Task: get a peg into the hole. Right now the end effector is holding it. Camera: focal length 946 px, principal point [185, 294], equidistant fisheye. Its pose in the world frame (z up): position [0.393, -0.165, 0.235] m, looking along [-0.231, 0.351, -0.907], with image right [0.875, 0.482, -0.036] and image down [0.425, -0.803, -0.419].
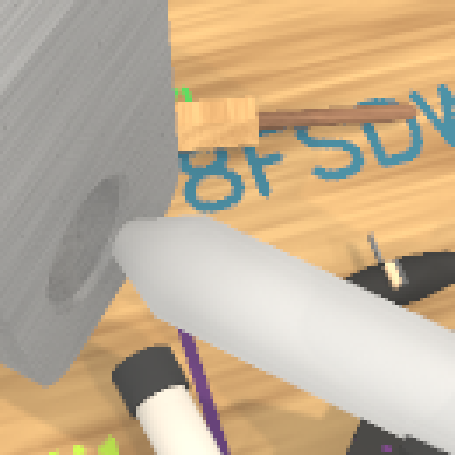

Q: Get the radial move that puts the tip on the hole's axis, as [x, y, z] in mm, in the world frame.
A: [0.0, -6.0, 4.1]
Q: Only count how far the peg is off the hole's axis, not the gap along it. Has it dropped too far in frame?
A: No
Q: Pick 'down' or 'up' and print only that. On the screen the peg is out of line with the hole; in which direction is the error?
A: up
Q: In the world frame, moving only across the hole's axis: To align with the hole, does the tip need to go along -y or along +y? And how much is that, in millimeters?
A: 6 mm -y
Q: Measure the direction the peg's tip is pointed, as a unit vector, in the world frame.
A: [-1.00, 0.00, 0.00]
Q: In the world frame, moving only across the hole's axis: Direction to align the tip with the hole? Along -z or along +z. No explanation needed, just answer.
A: +z
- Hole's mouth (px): [90, 244]
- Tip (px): [122, 238]
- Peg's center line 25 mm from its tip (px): [228, 288]
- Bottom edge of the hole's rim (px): [60, 307]
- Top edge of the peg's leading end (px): [131, 220]
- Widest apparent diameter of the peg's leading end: 40 px
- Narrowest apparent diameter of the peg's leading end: 13 px
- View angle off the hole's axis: 70.2°
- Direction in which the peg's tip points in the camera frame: [-0.88, -0.42, 0.23]
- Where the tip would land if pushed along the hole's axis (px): [107, 231]
